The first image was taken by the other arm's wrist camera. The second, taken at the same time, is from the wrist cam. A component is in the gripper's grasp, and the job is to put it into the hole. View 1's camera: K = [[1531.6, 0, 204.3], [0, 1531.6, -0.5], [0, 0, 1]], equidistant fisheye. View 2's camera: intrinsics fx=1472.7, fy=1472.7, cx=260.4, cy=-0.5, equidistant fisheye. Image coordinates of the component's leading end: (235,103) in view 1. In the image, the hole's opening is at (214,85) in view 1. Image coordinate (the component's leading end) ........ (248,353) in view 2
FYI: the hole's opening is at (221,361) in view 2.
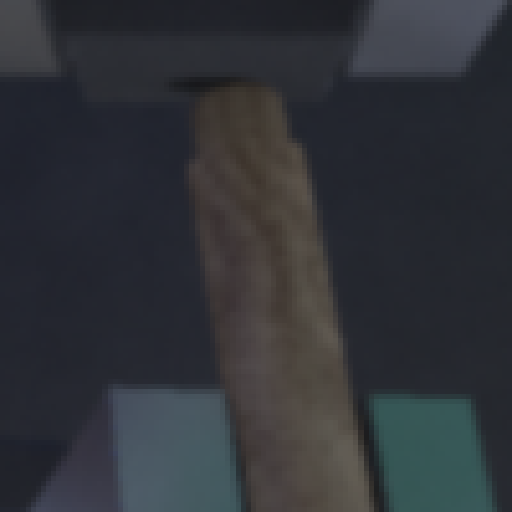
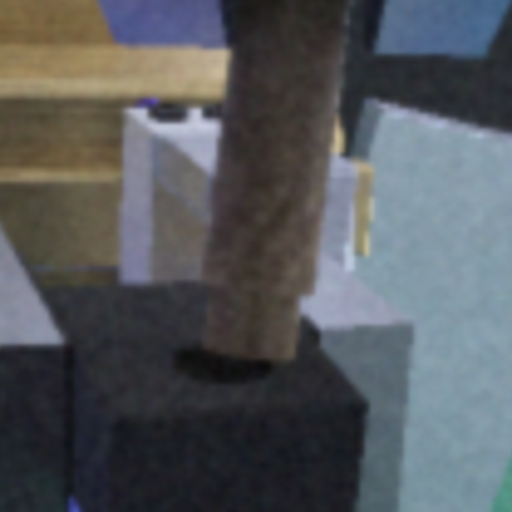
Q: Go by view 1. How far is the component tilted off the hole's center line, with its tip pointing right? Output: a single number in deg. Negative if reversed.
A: -8.9

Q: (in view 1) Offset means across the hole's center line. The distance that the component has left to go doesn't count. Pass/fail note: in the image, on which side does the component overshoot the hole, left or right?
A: Right

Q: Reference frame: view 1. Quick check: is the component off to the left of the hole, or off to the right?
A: It's off to the right.

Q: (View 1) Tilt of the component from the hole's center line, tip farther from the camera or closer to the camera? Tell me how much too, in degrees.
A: 16.2° farther

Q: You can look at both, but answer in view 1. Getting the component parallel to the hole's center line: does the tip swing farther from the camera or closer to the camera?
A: closer
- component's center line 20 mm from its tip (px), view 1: (272,310)
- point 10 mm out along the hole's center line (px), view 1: (214,196)
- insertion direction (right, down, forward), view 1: [0.00, -0.97, 0.23]
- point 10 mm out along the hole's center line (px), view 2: (229,259)
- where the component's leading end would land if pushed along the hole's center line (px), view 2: (247,367)
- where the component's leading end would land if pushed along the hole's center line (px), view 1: (235,88)
